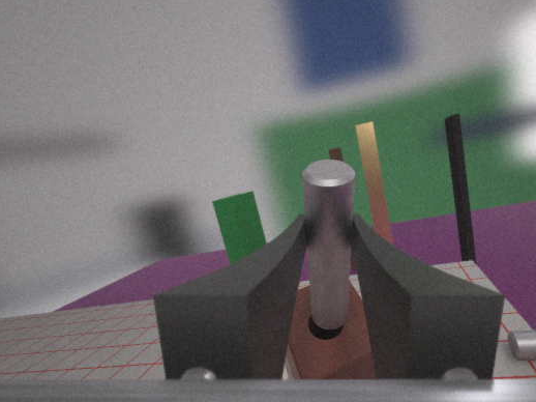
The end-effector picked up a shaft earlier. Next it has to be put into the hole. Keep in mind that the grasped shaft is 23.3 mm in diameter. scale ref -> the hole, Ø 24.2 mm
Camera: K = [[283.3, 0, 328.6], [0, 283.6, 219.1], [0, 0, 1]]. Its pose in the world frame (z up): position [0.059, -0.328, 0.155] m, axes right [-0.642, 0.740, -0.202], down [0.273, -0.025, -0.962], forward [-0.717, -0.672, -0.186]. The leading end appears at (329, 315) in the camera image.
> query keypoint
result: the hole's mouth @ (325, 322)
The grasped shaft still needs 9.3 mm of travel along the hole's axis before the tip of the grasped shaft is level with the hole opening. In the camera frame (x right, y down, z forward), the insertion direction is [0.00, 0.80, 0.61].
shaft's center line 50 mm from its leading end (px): (329, 260)
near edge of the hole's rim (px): (325, 339)
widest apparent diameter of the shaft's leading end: 29 px
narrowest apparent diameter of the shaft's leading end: 25 px
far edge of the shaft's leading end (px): (329, 303)
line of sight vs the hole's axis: 33 deg
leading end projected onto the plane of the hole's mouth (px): (329, 323)
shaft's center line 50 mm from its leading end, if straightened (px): (329, 261)
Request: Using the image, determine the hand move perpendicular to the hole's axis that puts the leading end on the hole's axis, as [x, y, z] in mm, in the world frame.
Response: [1.4, -2.1, 0.7]
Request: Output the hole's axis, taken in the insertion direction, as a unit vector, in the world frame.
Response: [-0.22, -0.43, -0.88]
